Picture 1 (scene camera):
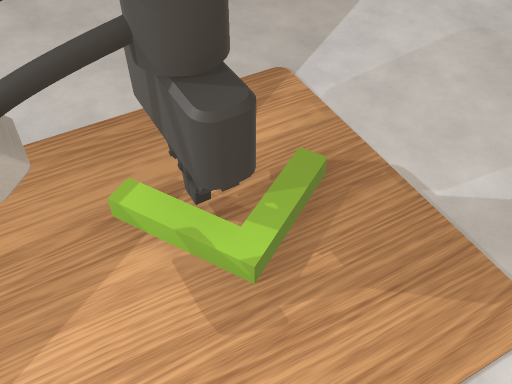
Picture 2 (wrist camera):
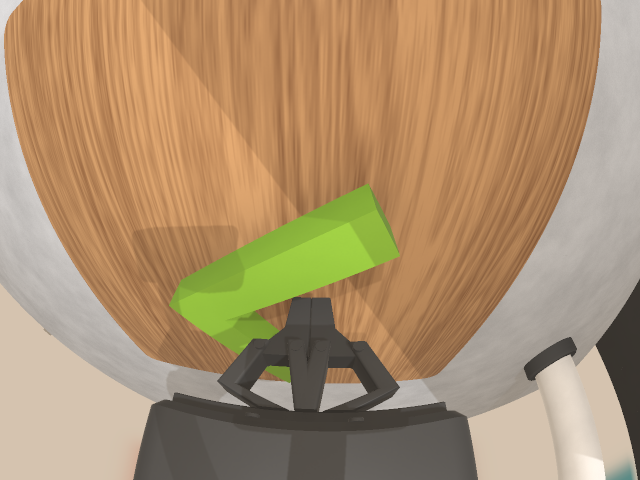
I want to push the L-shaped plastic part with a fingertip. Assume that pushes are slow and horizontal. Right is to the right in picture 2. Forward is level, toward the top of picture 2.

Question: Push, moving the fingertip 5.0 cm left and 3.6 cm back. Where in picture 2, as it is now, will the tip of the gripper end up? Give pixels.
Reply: [233, 334]

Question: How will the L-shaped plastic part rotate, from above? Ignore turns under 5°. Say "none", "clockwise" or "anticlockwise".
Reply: none
